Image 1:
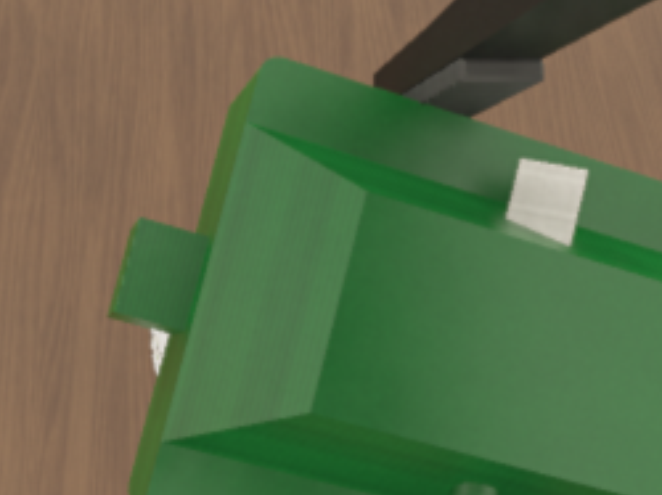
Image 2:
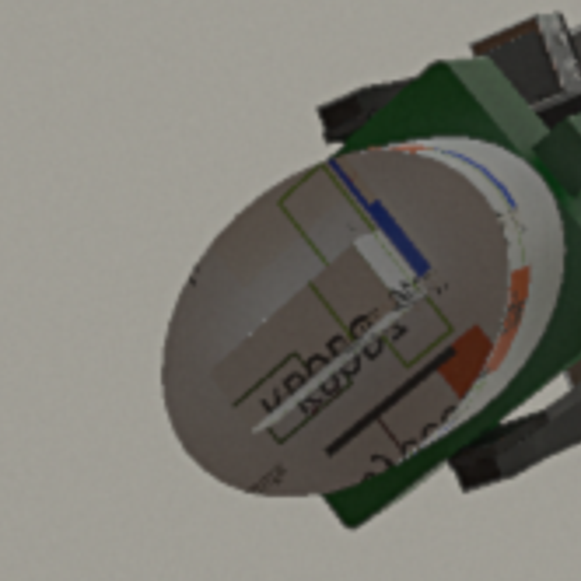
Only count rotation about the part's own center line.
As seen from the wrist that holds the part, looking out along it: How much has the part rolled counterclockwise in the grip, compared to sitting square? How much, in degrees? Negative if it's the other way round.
-18
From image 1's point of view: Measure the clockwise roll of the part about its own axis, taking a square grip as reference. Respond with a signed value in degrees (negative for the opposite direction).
18
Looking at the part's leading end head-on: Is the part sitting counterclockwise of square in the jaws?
Yes
